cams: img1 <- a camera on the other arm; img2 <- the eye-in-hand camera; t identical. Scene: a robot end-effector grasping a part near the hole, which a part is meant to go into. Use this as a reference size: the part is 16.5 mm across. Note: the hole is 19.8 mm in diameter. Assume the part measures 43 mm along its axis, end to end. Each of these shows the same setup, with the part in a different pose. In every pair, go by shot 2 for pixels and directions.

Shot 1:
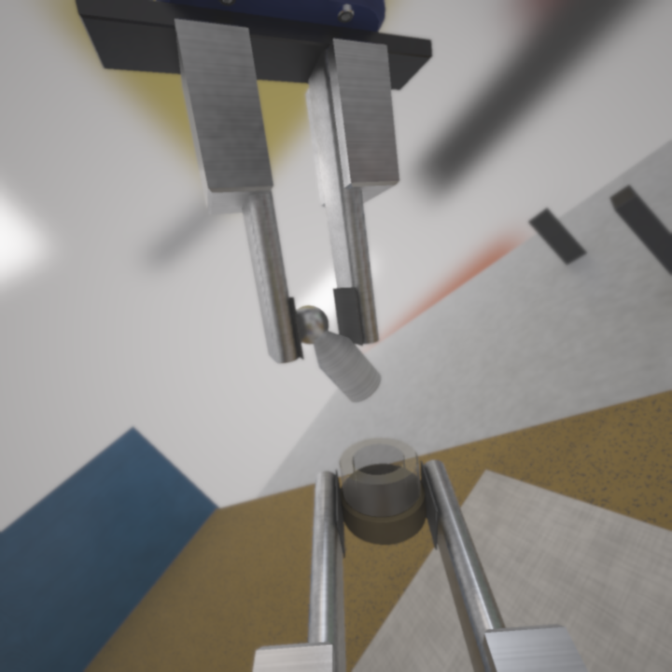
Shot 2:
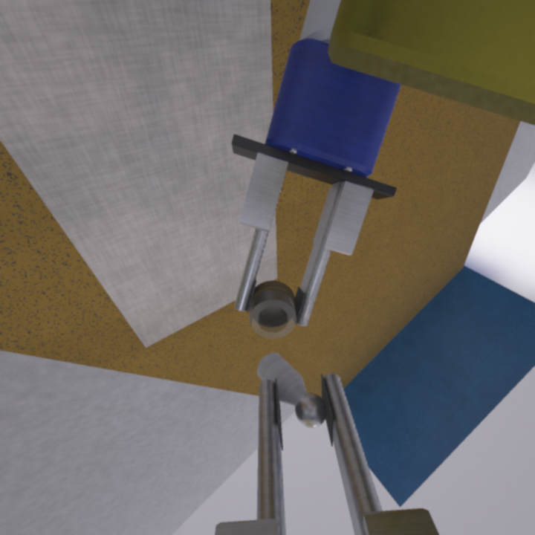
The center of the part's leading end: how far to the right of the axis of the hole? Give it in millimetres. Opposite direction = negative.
-3.5

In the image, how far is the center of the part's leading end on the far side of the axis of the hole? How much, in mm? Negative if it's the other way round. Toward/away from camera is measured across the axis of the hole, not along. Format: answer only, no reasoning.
14.8
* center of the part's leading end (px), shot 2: (268, 364)

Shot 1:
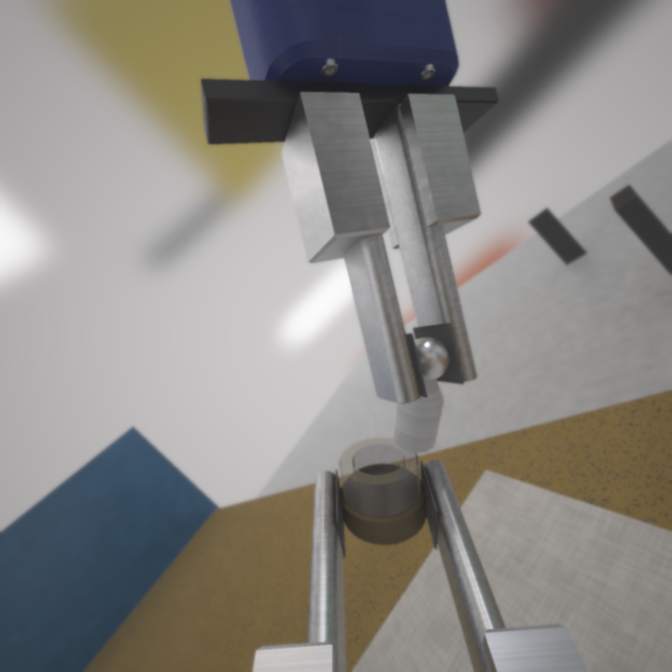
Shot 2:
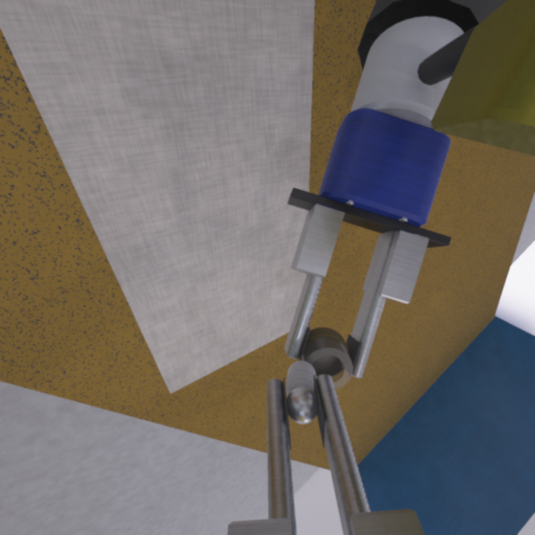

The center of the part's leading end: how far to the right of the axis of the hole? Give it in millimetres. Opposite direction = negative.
-15.9
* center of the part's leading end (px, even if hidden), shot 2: (301, 374)

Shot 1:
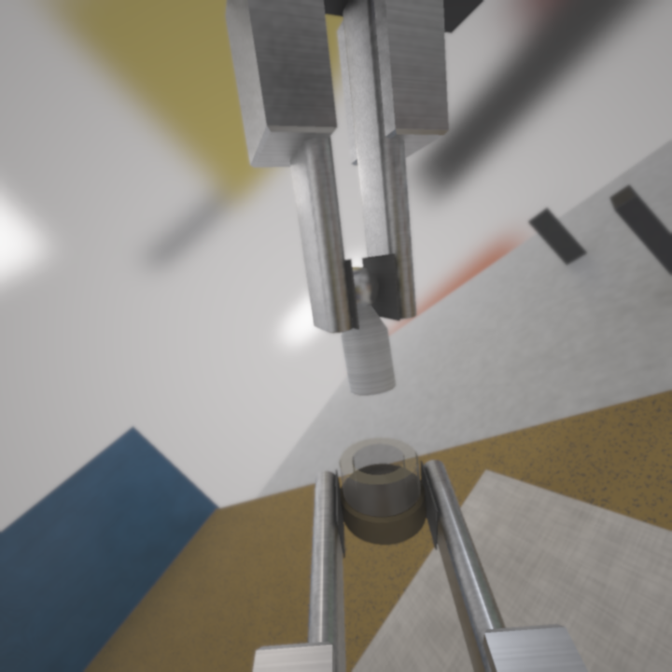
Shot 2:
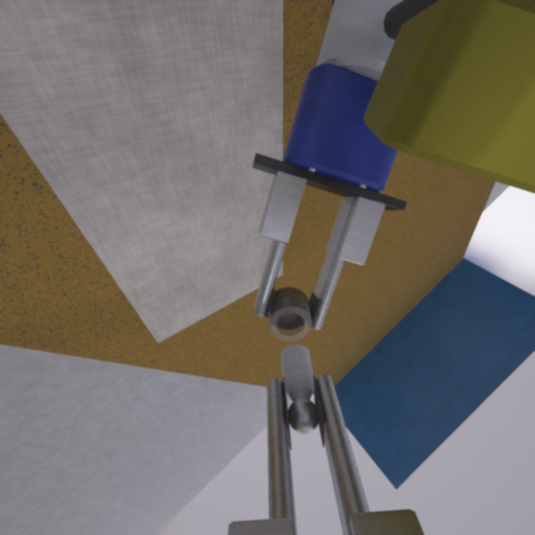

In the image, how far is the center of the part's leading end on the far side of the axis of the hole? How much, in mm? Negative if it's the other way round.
-2.0
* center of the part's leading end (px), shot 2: (294, 353)

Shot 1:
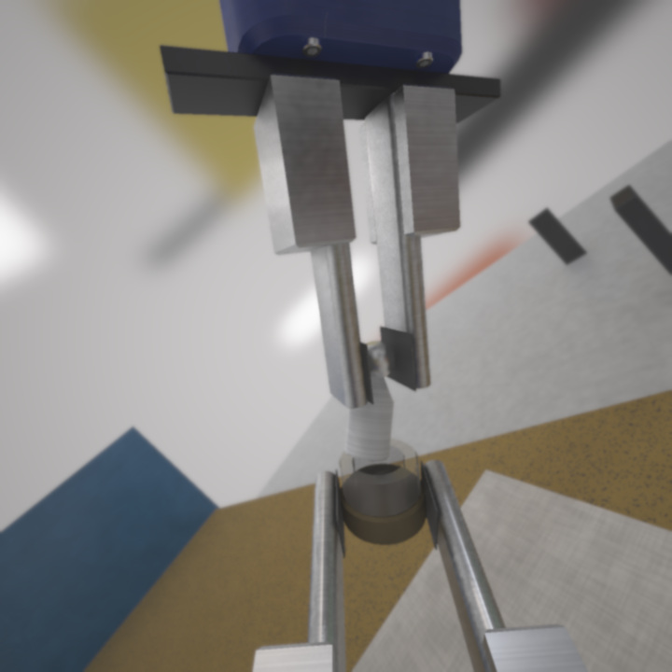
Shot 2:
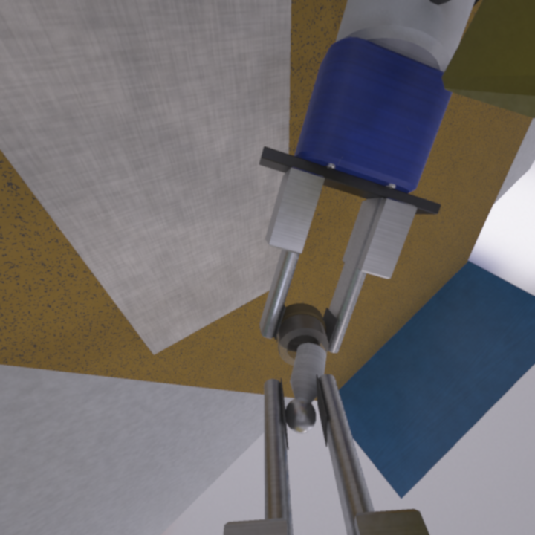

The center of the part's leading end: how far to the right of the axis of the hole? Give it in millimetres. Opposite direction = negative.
4.3
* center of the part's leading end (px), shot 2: (311, 351)
